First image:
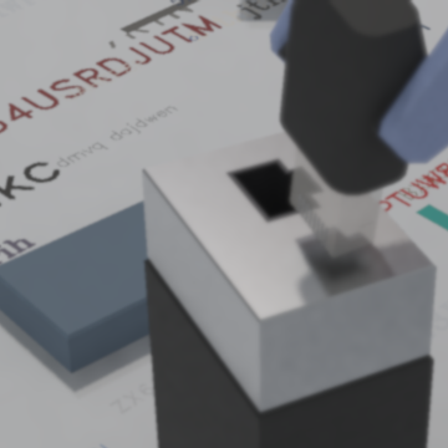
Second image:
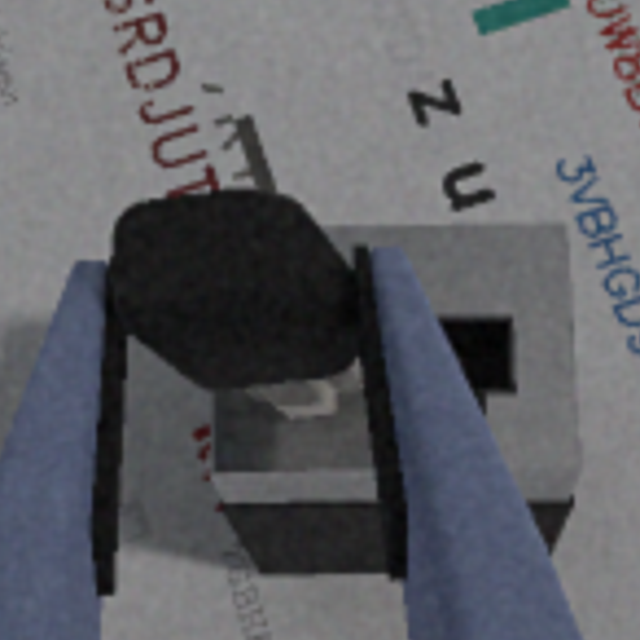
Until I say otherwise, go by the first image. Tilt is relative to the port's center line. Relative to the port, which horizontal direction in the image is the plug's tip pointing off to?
Left
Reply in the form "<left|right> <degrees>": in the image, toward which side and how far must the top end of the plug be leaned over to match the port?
left 5
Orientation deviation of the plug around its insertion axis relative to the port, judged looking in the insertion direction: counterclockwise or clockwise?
counterclockwise
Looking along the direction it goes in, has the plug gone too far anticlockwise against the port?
Yes
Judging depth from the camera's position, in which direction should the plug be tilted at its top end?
Away from the camera's position
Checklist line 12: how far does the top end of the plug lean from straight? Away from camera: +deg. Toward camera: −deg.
-11°
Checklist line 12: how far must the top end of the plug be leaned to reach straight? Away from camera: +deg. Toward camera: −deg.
11°
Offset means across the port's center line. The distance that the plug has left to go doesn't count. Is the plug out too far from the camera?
No
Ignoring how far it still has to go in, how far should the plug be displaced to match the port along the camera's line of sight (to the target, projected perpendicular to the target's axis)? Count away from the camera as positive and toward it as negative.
+12.4 mm
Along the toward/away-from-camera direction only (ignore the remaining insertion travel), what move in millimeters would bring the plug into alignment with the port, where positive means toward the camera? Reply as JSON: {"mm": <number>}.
{"mm": -12.4}
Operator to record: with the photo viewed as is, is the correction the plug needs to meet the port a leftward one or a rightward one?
Leftward
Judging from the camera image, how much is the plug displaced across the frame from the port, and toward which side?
8.3 mm toward the right
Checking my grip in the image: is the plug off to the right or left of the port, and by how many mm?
Right, 8.3 mm
